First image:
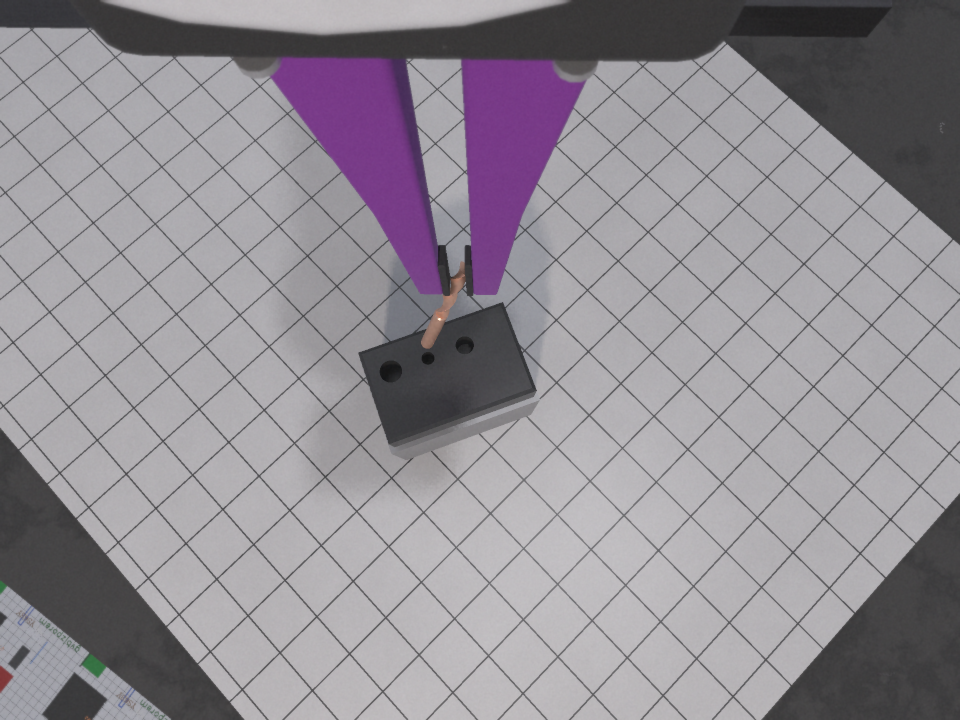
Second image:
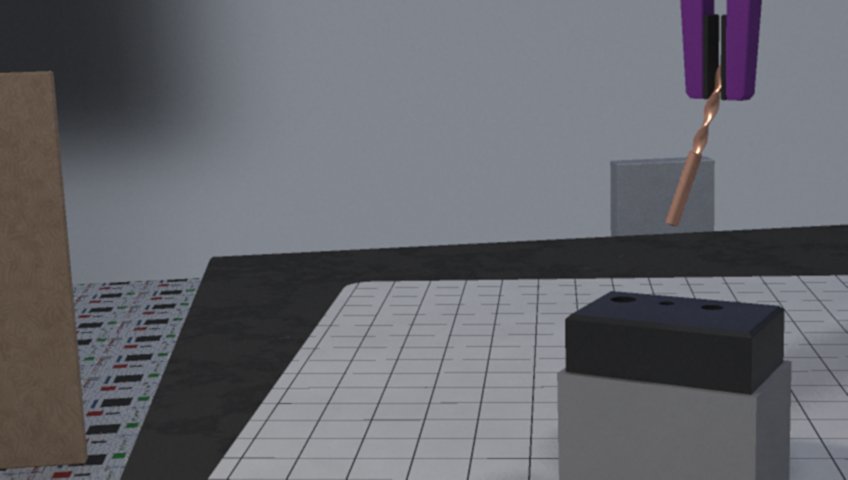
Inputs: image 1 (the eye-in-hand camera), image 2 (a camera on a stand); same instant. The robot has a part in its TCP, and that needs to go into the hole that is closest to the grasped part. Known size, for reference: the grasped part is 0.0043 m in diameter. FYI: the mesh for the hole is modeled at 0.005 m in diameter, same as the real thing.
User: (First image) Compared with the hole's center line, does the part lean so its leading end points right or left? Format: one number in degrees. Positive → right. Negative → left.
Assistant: -15.0
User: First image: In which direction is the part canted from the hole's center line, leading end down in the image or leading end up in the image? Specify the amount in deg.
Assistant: Down, 10.1°
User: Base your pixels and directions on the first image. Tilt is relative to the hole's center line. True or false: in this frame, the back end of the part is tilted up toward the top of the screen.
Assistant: True
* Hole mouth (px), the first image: (427, 358)
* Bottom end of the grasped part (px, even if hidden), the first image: (427, 343)
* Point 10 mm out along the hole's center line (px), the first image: (425, 352)
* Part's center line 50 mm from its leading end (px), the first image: (460, 274)
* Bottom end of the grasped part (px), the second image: (671, 224)
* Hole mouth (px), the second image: (666, 303)
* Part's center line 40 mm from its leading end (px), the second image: (713, 102)
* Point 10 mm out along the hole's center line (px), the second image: (666, 272)
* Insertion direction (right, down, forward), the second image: [0.03, 0.98, 0.19]
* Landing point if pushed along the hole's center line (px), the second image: (671, 304)
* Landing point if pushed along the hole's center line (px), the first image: (432, 358)
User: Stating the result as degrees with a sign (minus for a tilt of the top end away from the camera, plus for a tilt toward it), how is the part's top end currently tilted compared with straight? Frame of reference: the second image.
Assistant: +1.6°
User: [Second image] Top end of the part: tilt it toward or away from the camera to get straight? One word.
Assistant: away
